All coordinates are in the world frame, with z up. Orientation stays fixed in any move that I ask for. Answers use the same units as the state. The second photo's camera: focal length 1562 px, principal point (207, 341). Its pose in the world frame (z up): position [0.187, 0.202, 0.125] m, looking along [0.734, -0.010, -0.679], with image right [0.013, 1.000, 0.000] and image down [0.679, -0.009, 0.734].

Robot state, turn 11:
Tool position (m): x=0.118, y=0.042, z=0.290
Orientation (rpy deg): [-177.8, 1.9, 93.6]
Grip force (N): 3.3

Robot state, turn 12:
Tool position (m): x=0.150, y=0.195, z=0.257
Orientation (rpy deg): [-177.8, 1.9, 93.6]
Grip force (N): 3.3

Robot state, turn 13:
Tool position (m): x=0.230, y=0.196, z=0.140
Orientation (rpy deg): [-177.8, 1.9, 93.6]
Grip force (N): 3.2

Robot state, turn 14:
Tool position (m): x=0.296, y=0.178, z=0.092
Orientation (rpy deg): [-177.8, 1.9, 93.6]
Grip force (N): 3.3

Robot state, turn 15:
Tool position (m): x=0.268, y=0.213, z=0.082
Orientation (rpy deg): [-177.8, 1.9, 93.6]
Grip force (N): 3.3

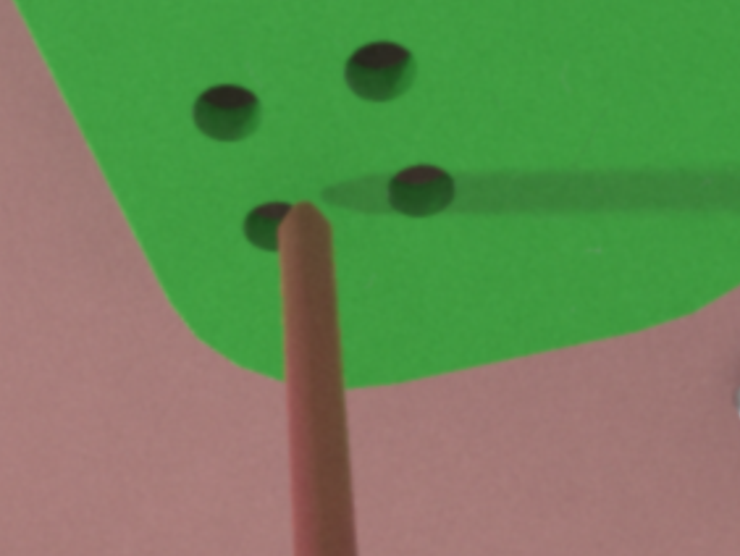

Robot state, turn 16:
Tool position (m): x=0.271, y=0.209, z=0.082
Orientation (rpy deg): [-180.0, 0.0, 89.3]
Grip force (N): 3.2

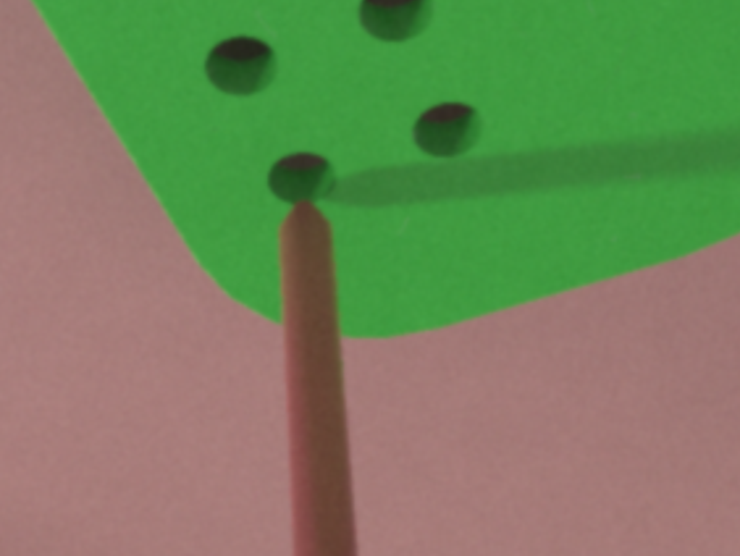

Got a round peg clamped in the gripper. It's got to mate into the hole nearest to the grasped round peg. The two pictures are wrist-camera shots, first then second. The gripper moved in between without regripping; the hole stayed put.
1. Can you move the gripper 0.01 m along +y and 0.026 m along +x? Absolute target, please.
x=0.297, y=0.219, z=0.082
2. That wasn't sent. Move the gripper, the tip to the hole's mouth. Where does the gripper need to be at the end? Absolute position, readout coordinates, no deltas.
x=0.269, y=0.209, z=0.080
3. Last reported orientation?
[-180.0, 0.0, 89.3]
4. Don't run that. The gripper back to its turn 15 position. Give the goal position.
x=0.268, y=0.213, z=0.082
